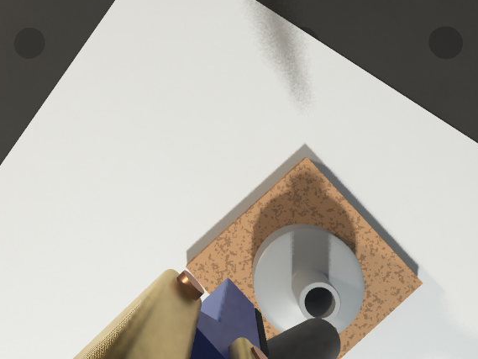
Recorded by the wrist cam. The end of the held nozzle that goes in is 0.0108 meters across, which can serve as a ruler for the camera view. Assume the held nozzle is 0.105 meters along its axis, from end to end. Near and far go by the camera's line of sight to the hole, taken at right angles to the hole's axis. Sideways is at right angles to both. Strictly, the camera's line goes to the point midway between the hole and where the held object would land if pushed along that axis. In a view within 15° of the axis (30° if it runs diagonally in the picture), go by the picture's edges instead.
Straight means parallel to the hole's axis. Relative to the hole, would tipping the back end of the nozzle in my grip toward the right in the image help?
Yes
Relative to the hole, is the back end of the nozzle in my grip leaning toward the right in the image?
No
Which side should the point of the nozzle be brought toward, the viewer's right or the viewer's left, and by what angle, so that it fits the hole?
The viewer's left, 12°
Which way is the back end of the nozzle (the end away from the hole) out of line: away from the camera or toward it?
Toward it
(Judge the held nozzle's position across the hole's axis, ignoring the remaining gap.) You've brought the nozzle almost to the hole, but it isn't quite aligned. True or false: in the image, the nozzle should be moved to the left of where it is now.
False
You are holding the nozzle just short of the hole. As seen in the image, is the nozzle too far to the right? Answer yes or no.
No
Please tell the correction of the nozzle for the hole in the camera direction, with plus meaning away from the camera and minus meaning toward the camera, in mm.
+1 mm
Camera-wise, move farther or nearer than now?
Farther
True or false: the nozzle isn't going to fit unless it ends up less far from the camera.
False
